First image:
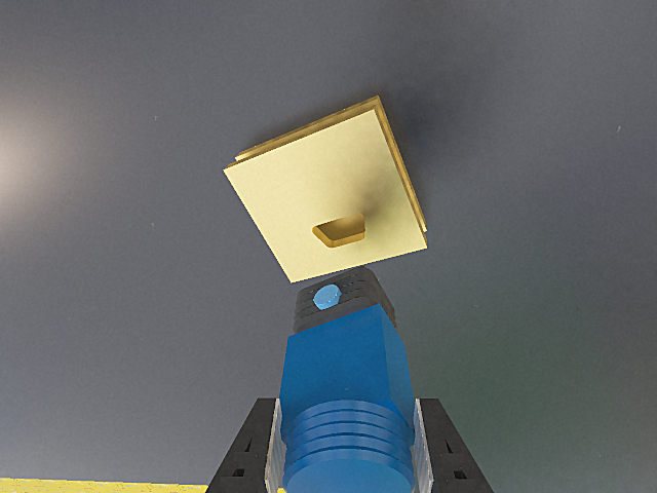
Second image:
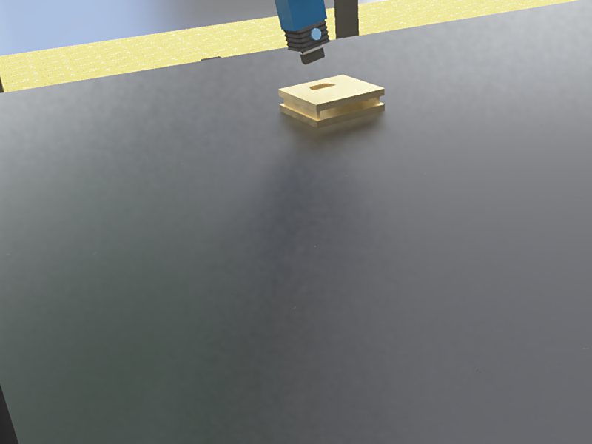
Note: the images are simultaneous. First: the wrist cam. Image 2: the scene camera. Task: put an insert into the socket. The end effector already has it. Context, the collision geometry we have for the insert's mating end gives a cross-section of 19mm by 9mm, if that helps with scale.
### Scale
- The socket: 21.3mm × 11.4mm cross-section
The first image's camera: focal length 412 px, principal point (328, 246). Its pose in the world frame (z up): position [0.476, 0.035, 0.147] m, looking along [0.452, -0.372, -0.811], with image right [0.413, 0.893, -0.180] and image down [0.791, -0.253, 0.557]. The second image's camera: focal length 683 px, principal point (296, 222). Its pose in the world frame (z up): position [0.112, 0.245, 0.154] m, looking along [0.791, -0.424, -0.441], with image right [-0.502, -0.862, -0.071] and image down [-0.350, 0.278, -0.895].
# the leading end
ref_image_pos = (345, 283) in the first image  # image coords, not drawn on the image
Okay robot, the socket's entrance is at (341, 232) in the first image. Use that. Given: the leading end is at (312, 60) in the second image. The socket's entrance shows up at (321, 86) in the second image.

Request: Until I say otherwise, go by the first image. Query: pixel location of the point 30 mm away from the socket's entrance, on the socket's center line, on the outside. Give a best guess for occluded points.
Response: (326, 282)

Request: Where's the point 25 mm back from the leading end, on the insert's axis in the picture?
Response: (346, 334)

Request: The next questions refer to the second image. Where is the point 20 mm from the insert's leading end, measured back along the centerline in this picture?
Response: (306, 34)

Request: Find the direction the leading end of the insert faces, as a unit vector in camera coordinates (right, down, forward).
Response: [0.22, 0.86, 0.46]

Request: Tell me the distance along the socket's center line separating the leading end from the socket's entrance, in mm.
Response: 17.7

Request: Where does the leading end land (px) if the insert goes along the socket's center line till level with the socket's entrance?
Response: (313, 83)

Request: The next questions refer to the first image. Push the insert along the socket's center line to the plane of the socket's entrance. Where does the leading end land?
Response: (352, 254)

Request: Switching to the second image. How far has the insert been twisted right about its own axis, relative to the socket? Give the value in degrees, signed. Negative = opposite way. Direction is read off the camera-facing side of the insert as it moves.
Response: 3

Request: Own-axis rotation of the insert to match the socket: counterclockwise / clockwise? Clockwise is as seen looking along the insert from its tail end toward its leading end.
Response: Clockwise

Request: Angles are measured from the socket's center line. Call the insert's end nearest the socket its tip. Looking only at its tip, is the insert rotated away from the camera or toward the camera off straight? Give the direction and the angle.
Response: Away from the camera, 2°

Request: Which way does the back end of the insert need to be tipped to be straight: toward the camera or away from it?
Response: The back end needs to be tipped away from the camera.

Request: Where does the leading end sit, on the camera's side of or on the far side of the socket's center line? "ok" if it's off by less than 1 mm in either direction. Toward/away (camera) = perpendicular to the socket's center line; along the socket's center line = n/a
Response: Far side

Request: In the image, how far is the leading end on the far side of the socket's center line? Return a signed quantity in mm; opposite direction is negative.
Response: 9.1

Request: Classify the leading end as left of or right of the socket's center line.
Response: Left
